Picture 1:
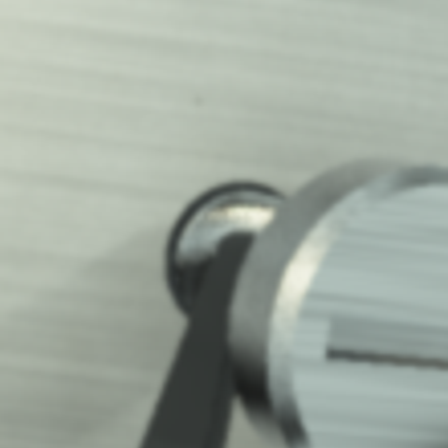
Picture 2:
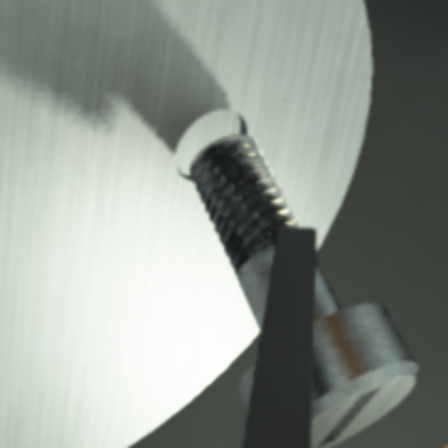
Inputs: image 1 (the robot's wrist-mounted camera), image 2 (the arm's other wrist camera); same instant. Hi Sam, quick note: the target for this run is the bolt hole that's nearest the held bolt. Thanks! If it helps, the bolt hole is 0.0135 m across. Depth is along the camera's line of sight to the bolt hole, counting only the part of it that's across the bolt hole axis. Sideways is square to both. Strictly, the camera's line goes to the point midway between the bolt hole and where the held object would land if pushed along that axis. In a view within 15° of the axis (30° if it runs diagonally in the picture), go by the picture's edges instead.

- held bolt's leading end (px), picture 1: (238, 259)
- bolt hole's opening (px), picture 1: (239, 259)
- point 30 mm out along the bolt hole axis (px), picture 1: (235, 263)
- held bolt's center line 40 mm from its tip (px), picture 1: (416, 336)
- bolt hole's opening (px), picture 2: (212, 146)
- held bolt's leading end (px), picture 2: (222, 156)
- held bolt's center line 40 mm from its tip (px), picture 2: (336, 395)
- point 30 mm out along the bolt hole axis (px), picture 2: (323, 259)
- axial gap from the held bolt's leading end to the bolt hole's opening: 3.2 mm
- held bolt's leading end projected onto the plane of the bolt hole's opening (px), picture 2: (212, 145)
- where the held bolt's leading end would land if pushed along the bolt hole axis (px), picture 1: (238, 259)
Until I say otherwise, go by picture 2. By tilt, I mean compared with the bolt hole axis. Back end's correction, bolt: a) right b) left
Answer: a
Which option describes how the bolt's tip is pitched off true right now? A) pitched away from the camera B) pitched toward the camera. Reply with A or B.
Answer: B
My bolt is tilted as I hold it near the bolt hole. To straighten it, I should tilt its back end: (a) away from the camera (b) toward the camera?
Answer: b
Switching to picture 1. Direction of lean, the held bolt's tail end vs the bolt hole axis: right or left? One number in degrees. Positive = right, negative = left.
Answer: 19
